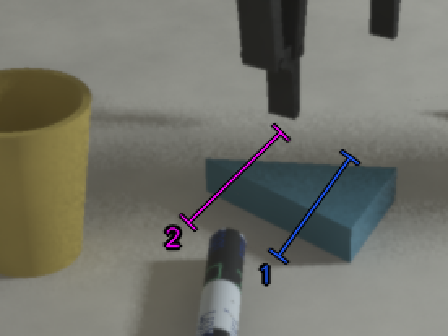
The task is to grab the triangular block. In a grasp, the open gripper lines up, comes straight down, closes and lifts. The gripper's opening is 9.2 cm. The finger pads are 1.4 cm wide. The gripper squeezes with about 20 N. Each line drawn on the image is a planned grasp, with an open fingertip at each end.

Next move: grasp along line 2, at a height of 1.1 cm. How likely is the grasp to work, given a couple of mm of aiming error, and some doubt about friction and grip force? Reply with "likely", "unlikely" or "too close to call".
likely
